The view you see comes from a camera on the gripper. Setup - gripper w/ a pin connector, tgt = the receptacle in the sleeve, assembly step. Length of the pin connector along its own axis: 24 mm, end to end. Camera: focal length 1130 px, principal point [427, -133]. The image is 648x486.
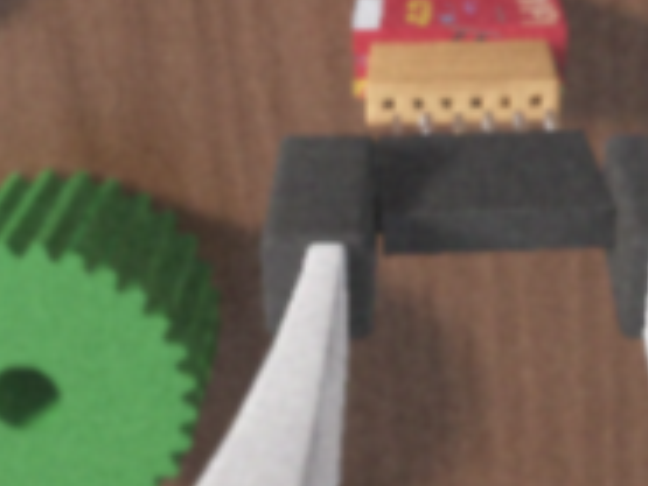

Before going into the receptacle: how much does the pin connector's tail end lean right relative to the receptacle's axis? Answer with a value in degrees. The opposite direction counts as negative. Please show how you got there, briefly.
Leading end at [472, 115]
20 mm back along its center line: [494, 207]
If it were straight, that would be at [480, 208]
The difference has a component of 13.1 px right
At about 10.32 px/mm, that's 13.1 / 10.32 = 1.3 mm
Its tail end leans asin(1.3 / 20) = 4° that way, so its leading end points left
Answer: 4

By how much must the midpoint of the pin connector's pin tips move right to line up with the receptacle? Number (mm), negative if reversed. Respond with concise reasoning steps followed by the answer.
Leading end at [472, 115], receptacle at [463, 104]
Gap along the axis ≈ 4.4 mm
Pushed straight in, it lands at [471, 98]
Its miss has a component of 8.5 px right
Scale that way ≈ 8.48 px/mm
Offset = 8.5 / 8.48 = 1.0 mm
Answer: -1.0
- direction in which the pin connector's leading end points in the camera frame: [-0.06, -0.23, 0.97]
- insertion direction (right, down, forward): [0.00, -0.24, 0.97]
